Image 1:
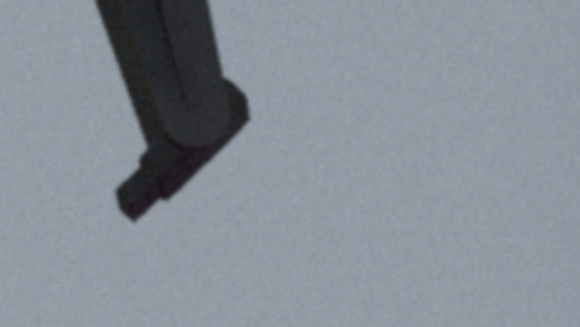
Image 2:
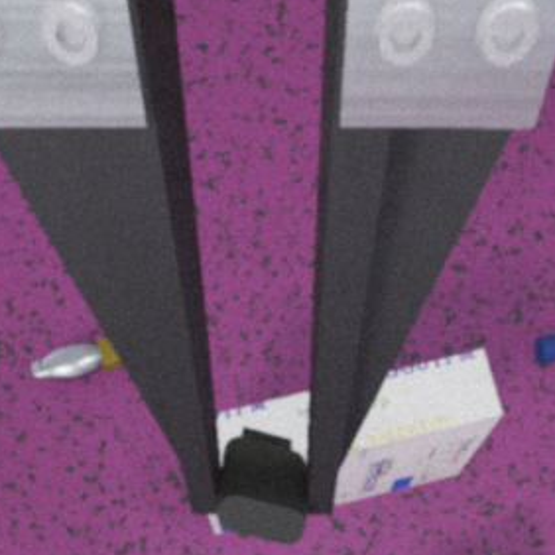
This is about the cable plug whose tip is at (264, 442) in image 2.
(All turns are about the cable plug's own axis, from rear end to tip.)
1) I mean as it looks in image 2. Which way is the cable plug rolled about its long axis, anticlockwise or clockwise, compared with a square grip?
Clockwise
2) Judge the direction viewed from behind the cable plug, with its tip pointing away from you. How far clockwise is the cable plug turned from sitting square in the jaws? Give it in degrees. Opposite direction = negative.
16
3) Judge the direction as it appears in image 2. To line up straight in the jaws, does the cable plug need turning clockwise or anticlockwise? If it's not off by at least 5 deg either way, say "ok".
Anticlockwise
